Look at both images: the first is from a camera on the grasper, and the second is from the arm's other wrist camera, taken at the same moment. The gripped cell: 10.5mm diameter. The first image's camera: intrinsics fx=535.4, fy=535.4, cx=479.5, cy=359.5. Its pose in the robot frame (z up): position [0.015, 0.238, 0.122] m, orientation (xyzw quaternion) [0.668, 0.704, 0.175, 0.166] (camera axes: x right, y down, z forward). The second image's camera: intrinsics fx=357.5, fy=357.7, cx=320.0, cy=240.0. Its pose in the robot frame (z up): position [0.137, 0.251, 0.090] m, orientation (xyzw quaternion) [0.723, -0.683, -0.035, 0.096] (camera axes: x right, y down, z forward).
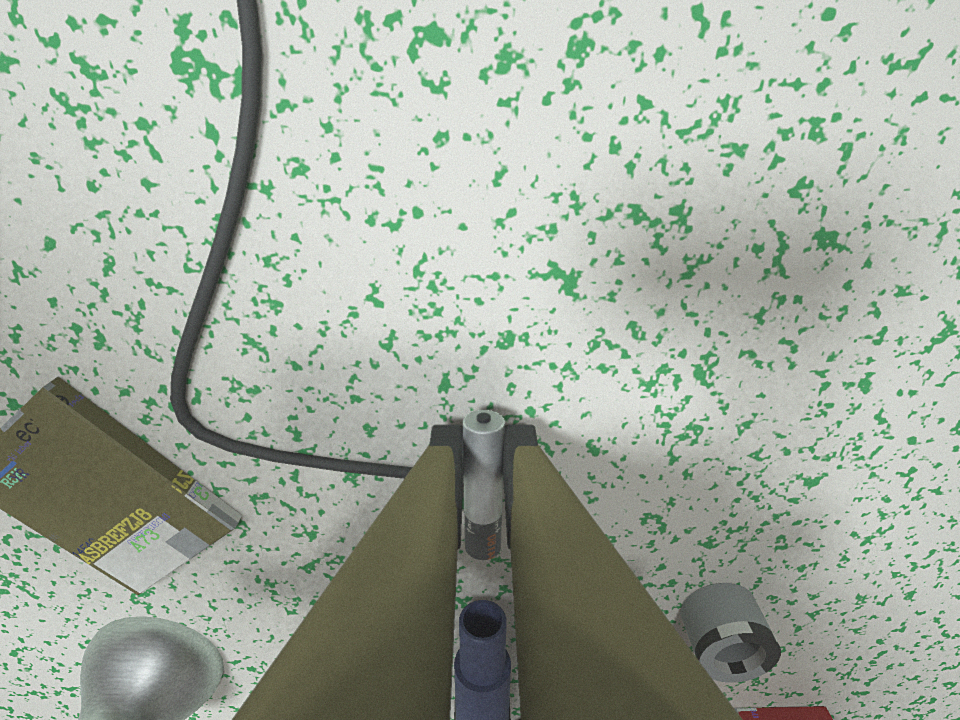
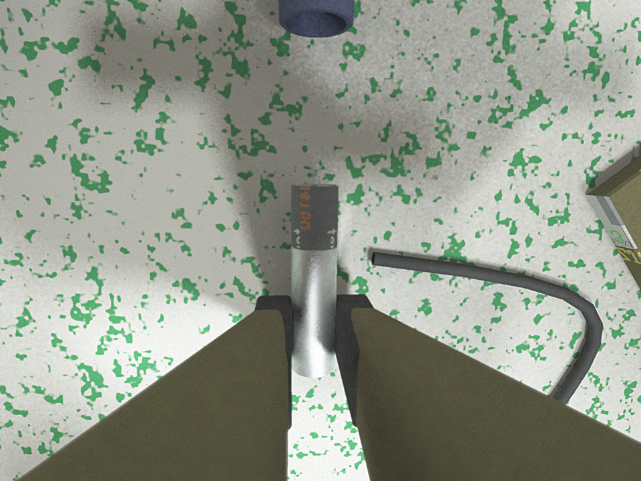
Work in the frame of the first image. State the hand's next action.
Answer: It's lined up and straight, so push it straight in.
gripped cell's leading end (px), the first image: (482, 546)
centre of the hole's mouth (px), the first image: (482, 619)
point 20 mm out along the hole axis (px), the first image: (482, 575)
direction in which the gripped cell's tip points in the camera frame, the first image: [0.00, 0.88, 0.47]
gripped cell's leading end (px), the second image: (314, 184)
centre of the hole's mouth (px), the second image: (316, 24)
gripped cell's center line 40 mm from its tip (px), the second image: (313, 351)
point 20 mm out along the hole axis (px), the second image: (315, 126)
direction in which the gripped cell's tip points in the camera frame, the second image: [0.01, -0.98, -0.19]
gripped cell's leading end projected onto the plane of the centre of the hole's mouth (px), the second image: (316, 24)
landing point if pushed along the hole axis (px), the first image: (482, 619)
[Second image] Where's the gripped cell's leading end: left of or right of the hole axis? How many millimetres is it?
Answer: 0.0 mm
